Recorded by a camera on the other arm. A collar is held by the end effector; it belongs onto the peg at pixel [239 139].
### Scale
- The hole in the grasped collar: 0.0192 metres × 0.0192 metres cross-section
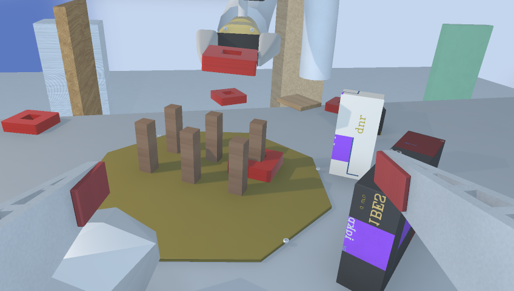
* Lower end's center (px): (230, 66)
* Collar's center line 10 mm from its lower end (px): (231, 56)
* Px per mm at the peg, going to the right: 1.0
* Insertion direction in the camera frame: [-0.05, 0.90, 0.42]
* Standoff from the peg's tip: 60.9 mm
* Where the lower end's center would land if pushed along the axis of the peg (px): (229, 123)
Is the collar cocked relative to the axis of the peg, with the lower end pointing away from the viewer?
Yes
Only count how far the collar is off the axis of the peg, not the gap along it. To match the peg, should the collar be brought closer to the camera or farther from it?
Closer
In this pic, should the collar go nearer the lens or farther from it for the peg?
Nearer
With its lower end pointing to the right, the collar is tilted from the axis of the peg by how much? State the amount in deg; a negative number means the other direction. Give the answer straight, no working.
-3
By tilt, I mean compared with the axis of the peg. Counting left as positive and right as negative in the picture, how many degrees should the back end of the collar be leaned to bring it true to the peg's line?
3°
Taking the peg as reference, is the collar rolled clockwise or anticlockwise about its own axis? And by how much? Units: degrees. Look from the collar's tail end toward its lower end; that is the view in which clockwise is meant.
Anticlockwise, 19°
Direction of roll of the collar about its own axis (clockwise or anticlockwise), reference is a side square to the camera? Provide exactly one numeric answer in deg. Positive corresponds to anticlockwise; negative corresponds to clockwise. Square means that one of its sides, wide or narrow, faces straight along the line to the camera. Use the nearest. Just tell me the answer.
-4
